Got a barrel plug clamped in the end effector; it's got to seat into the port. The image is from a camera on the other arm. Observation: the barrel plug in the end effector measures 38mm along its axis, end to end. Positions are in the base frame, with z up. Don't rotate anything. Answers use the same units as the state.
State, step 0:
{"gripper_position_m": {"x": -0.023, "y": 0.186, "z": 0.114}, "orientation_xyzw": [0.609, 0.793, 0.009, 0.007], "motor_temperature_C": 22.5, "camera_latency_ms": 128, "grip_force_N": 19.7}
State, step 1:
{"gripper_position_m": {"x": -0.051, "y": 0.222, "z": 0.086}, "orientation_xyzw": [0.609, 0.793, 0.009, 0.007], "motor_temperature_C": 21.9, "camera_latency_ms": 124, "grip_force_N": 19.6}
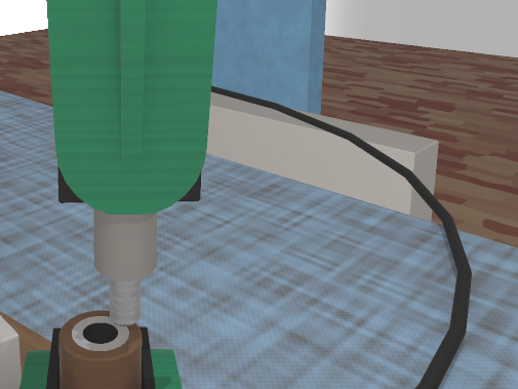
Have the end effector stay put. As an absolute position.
{"x": -0.051, "y": 0.222, "z": 0.086}
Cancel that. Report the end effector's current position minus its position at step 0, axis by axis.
{"x": -0.028, "y": 0.036, "z": -0.028}
